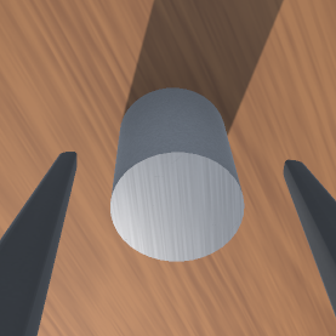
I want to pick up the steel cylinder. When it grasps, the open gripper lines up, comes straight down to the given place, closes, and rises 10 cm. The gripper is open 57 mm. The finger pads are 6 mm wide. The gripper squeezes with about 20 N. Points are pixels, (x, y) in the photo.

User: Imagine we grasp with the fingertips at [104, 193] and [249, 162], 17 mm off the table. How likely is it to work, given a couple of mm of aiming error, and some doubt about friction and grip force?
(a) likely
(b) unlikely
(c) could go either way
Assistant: c
